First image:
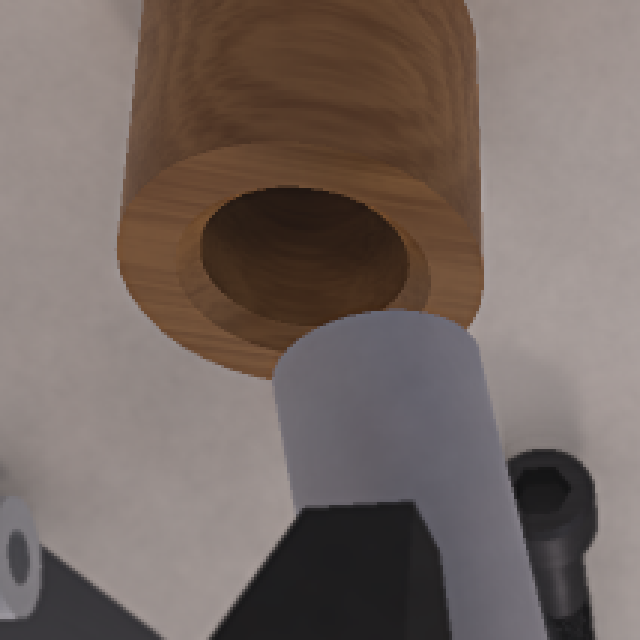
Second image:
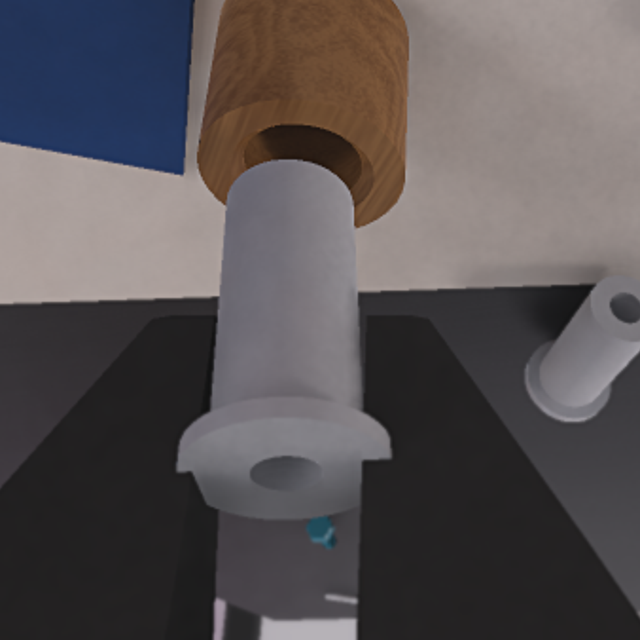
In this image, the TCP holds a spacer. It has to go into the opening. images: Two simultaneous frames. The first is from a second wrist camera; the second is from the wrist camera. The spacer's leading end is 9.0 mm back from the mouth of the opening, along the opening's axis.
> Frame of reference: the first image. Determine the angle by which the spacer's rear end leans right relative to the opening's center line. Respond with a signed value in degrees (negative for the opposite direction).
10
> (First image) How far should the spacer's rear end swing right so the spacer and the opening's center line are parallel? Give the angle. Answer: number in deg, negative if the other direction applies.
-10
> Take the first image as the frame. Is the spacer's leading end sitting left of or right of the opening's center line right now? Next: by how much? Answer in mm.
5.0 mm right
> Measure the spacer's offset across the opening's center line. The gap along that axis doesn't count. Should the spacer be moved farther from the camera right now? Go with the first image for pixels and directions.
Yes
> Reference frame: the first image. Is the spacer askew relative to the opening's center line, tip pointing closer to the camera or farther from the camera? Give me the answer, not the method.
closer
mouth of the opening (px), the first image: (305, 278)
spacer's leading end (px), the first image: (378, 374)
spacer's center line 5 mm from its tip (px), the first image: (391, 438)
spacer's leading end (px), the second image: (290, 208)
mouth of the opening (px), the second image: (302, 174)
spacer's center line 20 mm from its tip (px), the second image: (288, 355)
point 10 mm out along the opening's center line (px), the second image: (295, 243)
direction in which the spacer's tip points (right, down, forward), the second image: [-0.07, -0.82, 0.57]
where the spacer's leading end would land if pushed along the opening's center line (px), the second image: (296, 144)
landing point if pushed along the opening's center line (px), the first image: (379, 268)
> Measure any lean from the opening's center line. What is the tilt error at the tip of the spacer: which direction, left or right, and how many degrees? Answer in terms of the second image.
Left, 3°
